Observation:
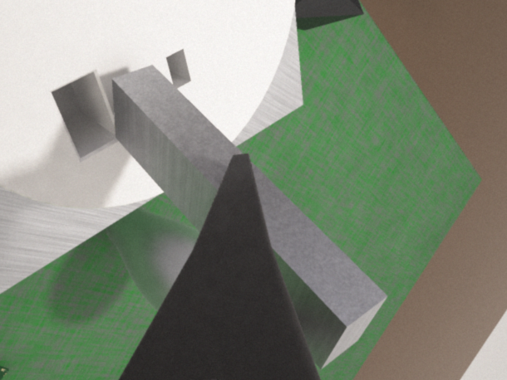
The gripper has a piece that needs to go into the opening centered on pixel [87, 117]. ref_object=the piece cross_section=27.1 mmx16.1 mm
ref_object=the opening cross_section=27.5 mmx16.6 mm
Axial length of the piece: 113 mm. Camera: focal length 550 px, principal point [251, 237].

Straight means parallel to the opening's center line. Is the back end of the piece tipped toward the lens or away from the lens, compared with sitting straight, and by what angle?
Away from the lens, 13°
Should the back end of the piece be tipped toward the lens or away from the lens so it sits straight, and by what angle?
Toward the lens, 13°
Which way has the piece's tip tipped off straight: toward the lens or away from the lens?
Toward the lens, by 13°.
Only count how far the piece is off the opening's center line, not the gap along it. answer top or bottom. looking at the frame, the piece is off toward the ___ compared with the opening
top
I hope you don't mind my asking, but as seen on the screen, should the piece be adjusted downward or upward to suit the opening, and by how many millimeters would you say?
Downward, 13 mm
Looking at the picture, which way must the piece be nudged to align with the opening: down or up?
Down
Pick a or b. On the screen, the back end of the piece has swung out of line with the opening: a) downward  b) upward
a
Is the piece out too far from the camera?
Yes
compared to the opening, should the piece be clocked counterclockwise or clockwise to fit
counterclockwise
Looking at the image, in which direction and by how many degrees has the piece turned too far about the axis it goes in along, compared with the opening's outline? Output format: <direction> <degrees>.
clockwise 7
